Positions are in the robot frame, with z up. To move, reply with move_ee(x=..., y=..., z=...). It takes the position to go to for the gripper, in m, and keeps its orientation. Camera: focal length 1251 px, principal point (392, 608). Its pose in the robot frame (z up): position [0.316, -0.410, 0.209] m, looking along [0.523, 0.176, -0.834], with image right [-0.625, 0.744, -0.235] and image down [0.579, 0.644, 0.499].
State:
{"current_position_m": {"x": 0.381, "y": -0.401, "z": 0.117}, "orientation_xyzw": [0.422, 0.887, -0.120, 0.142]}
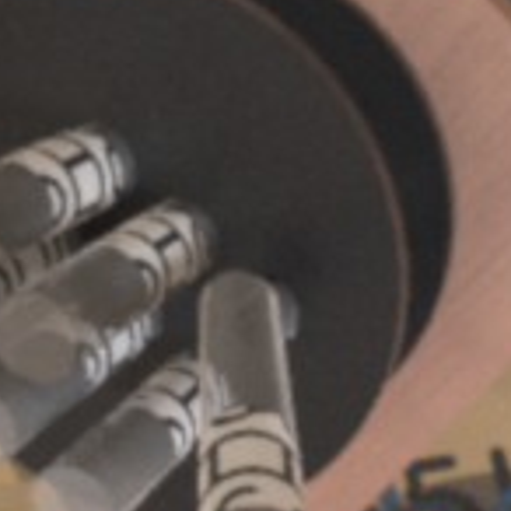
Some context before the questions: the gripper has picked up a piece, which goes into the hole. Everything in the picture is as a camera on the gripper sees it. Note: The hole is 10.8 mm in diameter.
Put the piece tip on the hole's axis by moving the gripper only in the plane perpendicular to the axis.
move_ee(x=0.385, y=-0.399, z=0.117)
